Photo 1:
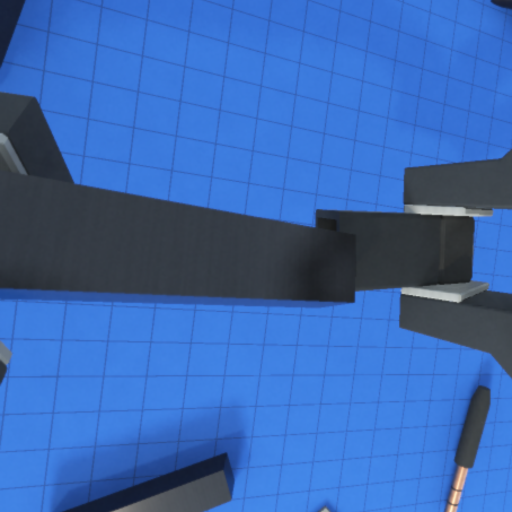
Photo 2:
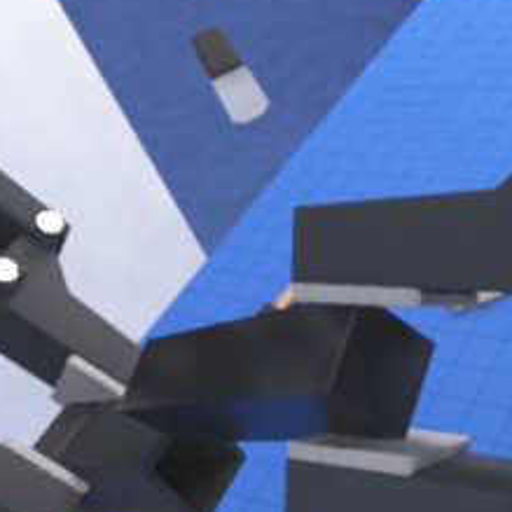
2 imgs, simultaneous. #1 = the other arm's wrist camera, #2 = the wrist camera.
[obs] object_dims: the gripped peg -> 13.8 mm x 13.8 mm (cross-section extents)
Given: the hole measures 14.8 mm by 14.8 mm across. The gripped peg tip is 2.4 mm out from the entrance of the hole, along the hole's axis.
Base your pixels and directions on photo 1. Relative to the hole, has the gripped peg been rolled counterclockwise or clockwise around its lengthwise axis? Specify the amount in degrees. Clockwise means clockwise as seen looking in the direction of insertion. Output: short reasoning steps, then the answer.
Across its leading end, its midline runs from (337, 305) to (338, 241)
Matched to the hole, that would run from (332, 305) to (343, 240)
So it's rolled about 16° counterclockwise
So: counterclockwise, 16°
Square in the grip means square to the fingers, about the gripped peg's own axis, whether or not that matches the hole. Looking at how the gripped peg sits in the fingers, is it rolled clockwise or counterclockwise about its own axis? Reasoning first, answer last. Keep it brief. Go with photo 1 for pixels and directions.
Across its leading end, its midline runs from (337, 305) to (338, 241)
Square in the fingers, that would run from (345, 300) to (330, 247)
So it's rolled about 28° clockwise
So: clockwise
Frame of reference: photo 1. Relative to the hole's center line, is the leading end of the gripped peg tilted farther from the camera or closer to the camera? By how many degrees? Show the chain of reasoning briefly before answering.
If it were straight, the gripped peg would be seen about 71° from end-on
It's seen about 59° from end-on
Its rear end leans 71 - 59 = 12° closer to the camera, so its leading end points farther from the camera
So: farther, 12°
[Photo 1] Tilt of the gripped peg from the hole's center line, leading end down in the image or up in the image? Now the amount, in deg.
down, 8°
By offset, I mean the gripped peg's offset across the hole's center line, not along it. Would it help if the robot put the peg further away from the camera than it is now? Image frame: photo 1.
Yes
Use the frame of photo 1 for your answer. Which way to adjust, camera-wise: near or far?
Far.
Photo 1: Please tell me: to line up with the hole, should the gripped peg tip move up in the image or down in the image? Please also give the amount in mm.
up, 5.6 mm
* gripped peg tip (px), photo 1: (337, 272)
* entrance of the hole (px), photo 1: (326, 248)
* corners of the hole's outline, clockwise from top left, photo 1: (317, 217), (336, 219), (335, 283), (316, 273)
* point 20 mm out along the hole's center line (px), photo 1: (234, 250)
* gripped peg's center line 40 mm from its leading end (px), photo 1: (87, 247)
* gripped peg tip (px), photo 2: (165, 391)
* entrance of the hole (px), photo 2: (197, 462)
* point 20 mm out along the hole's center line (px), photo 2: (276, 463)
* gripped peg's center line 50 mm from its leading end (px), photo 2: (334, 372)
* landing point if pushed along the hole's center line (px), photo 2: (156, 392)
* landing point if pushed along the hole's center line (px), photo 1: (348, 272)
